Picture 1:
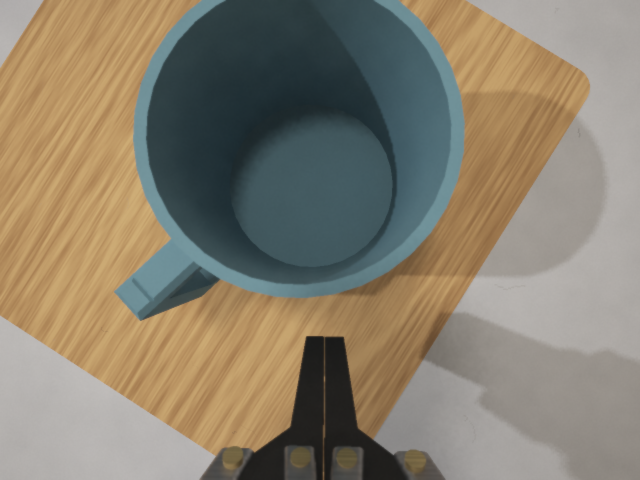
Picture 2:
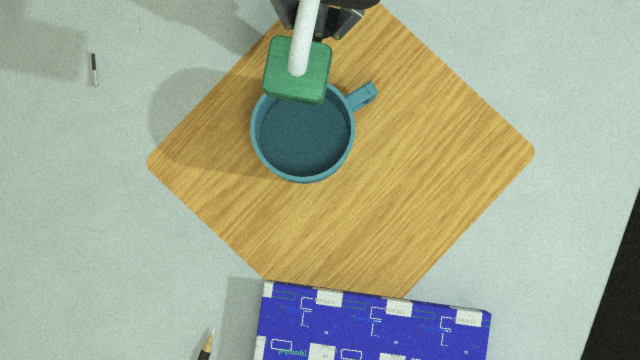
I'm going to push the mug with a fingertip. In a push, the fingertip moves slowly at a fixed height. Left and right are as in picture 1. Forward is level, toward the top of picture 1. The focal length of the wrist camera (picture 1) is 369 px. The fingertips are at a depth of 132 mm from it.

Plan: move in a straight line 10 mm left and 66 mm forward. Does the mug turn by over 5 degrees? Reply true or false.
false

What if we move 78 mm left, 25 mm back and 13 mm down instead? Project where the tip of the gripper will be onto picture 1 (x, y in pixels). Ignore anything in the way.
[126, 417]

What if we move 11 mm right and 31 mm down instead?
[350, 342]
